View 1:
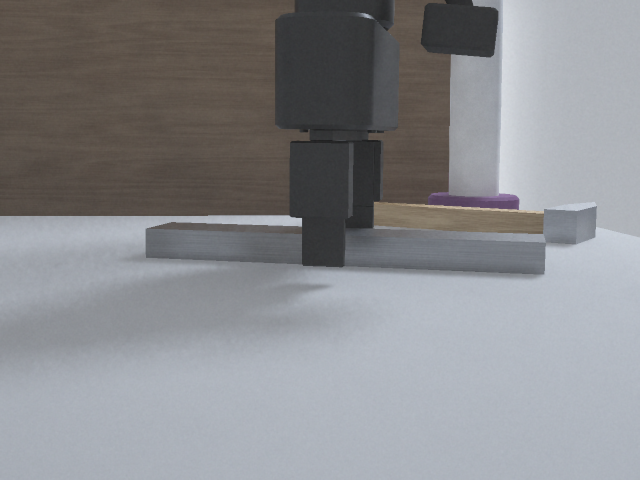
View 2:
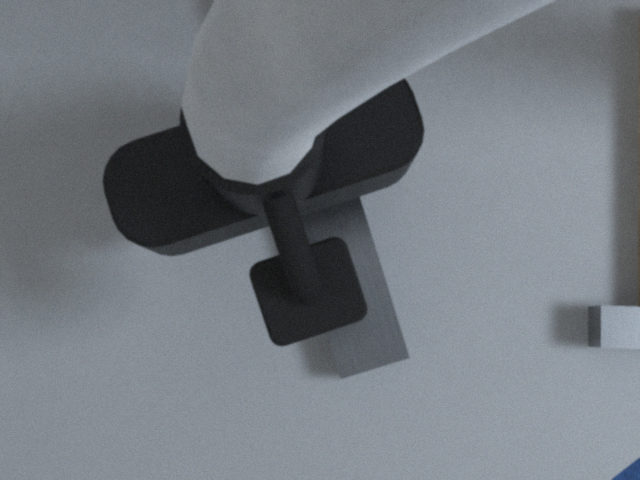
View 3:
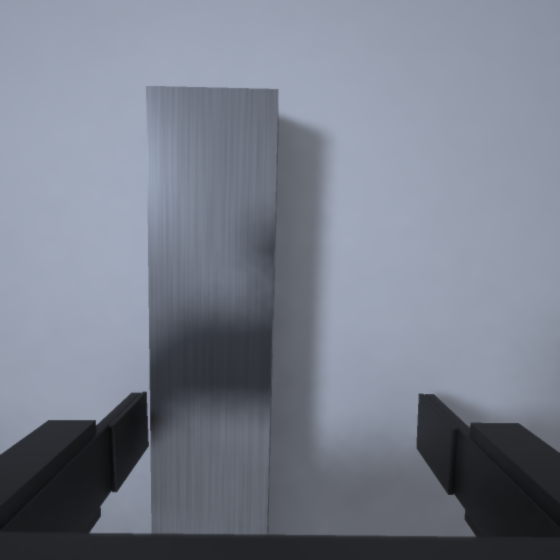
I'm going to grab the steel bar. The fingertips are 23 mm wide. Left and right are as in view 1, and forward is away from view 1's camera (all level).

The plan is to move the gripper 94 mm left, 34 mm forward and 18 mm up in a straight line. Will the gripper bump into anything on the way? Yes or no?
No
